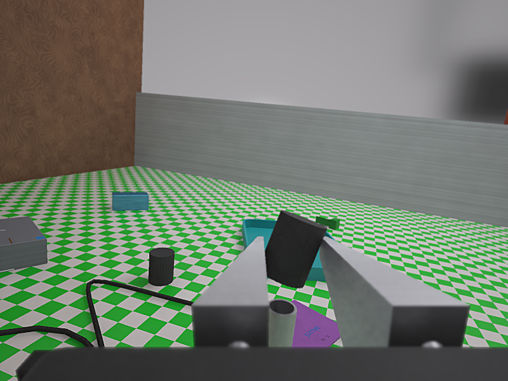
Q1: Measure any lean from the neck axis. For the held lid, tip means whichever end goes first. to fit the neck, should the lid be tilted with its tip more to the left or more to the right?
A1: right
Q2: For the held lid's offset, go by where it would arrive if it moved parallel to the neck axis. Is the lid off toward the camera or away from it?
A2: away
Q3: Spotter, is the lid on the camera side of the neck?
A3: No
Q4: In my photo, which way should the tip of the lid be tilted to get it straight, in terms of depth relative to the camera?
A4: Away from the camera
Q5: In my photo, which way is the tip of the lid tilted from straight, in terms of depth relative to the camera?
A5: Toward the camera
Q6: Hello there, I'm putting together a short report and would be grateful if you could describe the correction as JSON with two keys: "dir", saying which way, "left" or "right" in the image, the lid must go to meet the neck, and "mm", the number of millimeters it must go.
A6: {"dir": "right", "mm": 2.0}
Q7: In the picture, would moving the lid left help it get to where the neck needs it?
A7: No
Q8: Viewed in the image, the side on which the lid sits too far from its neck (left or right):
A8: Left
